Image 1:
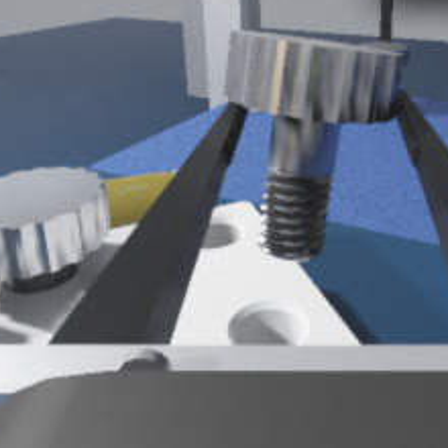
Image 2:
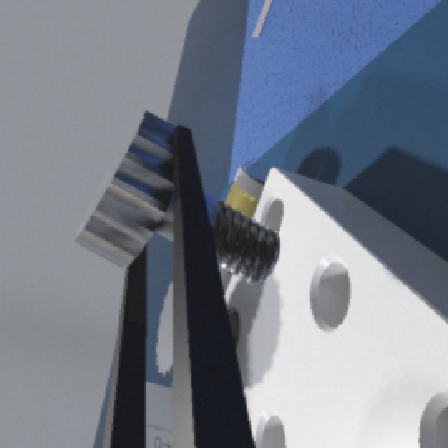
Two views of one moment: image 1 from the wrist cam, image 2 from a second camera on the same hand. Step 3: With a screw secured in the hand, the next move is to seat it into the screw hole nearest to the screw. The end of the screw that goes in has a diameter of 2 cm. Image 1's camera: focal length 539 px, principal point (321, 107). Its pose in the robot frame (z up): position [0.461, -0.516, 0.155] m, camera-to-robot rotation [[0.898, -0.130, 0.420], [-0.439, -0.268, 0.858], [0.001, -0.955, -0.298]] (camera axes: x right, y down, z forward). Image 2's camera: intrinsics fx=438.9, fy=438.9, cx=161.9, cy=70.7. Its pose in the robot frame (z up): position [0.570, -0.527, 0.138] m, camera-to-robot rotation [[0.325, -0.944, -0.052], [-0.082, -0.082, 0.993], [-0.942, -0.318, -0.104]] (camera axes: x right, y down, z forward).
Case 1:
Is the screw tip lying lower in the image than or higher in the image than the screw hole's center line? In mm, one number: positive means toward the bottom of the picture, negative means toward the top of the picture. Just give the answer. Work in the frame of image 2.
-4.6
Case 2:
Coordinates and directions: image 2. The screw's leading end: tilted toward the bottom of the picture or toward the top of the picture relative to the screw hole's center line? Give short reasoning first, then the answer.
Leading end at (265, 258)
50 mm back along its center line: (137, 187)
If it were straight, that would be at (126, 216)
The difference has a component of 31.3 px toward the top of the picture
At about 3.14 px/mm, that's 31.3 / 3.14 = 10.0 mm
Its back end leans asin(10.0 / 50) = 12° that way, so its leading end points toward the bottom of the picture
Answer: Down
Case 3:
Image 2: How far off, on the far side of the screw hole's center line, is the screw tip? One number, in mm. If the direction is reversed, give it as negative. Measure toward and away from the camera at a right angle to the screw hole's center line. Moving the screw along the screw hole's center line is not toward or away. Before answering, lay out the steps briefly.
Image 2: leading end at (265, 258), screw hole at (328, 291)
Image 1: leading end at (289, 247), screw hole at (268, 326)
Let g be the gap along the axis, d the offset away from image 2's camera, and s the offset downward in image 2
s ≈ -4.6 mm
In image 2 it looks 20.9 mm out along the axis: 0.85 g + 0.53 d + 0.01 s = 20.9
In image 1 it looks 6.9 mm across the axis (right is positive): -0.67 d - 0.74 s = 6.9
Solving: g = 27.9 mm, d = -5.2 mm
Answer: -5.2
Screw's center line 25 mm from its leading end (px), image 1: (301, 165)
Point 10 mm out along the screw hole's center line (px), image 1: (267, 298)
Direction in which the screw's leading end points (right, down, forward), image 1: [-0.14, 0.98, 0.15]
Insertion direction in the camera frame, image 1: [0.00, 0.95, 0.30]
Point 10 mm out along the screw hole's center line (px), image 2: (303, 284)
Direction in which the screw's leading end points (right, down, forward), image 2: [0.87, 0.49, 0.04]
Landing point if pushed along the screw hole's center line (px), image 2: (339, 280)
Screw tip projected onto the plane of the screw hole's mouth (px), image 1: (291, 326)
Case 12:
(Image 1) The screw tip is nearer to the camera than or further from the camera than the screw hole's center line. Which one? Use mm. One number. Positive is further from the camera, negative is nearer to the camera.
-0.7
